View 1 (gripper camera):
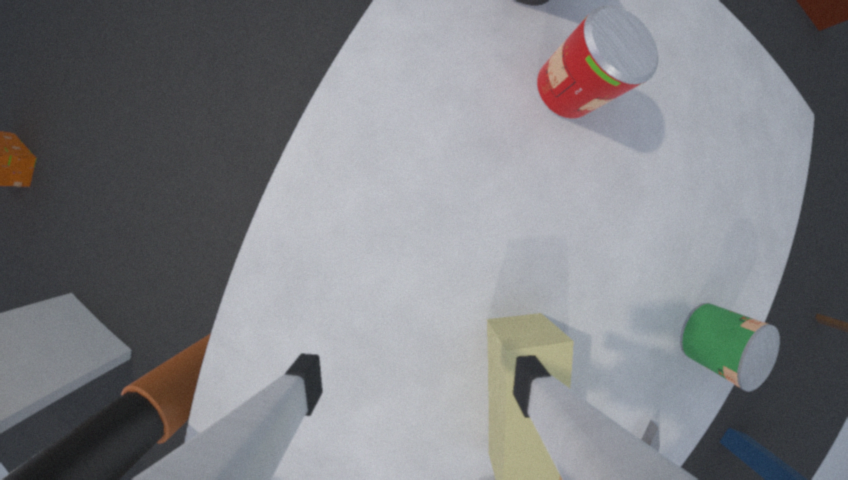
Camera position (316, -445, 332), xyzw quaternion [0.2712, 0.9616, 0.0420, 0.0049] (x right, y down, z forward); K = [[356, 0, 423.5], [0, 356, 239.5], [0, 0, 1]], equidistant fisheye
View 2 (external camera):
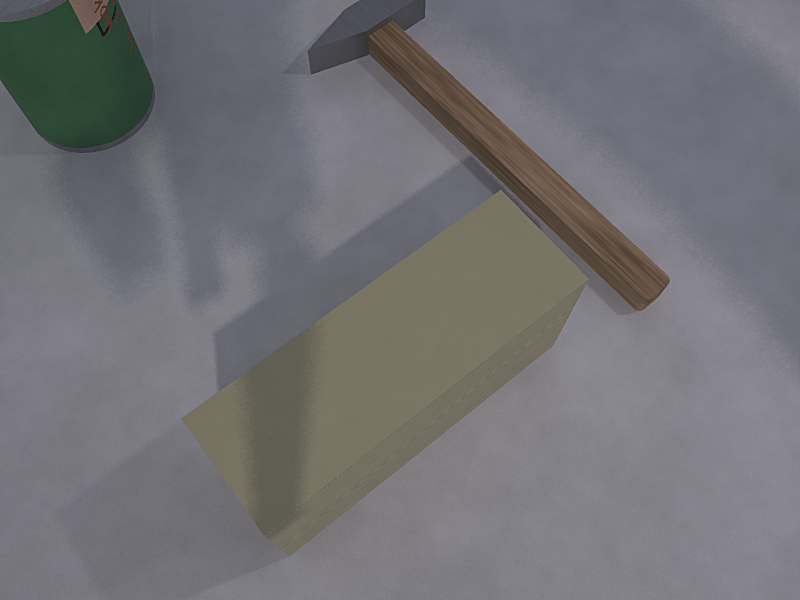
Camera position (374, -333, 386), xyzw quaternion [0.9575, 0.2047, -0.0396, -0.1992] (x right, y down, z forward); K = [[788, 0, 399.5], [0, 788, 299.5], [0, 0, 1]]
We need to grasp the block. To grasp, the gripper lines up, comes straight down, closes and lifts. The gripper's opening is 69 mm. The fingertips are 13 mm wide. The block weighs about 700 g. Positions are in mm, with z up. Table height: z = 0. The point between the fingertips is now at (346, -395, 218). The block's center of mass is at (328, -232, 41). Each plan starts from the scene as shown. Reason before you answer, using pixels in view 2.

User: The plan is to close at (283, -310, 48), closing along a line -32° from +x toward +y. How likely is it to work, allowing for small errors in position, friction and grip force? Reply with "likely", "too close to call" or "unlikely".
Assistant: Open fingertips: (182, 425) and (261, 563)
Their height above the table: 48 mm
Way in: clear.
The fingers overlap it by 34 mm from their tips.
They meet a corner or a slope.
That's too steep for friction to hold.
Answer: unlikely

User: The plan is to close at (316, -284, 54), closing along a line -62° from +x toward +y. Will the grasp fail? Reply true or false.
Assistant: Open fingertips: (315, 385) and (320, 549)
Their height above the table: 54 mm
Way in: a finger hits the block at (290, 351).
Answer: true

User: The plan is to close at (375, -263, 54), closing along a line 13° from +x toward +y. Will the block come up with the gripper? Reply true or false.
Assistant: Open fingertips: (384, 459) and (546, 491)
Their height above the table: 54 mm
Way in: a finger hits the block at (385, 426).
Answer: false

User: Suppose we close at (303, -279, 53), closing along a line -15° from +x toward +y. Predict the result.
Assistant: Open fingertips: (236, 391) and (356, 493)
Their height above the table: 53 mm
Way in: clear.
The fingers overlap it by 29 mm from their tips.
Width at the pads: 60 mm
Once gripped, the pads press on it about 10° from head-on.
Weight: about 700 g
Center of mass: (393, 377), 53 mm horizontally from the middle of where it's gripped
That's more twist than the pads can resist.
Answer: It swings in the fingers, since they grip too far from its center of mass.

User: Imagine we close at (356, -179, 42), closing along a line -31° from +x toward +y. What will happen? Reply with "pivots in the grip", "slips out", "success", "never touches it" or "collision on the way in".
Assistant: Open fingertips: (450, 248) and (538, 358)
Their height above the table: 42 mm
Way in: clear.
The fingers overlap it by 41 mm from their tips.
Width at the pads: 56 mm
Once gripped, the pads press on it head-on.
Weight: about 700 g
Center of mass: (393, 377), 61 mm horizontally from the middle of where it's gripped
That's more twist than the pads can resist.
Answer: pivots in the grip

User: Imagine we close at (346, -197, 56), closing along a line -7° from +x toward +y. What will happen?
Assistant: Open fingertips: (396, 278) and (529, 350)
Their height above the table: 56 mm
Way in: clear.
The fingers overlap it by 26 mm from their tips.
Width at the pads: 65 mm
Once gripped, the pads press on it about 20° from head-on.
Weight: about 700 g
Center of mass: (393, 377), 40 mm horizontally from the middle of where it's gripped
That's more twist than the pads can resist.
Answer: It swings in the fingers, since they grip too far from its center of mass.
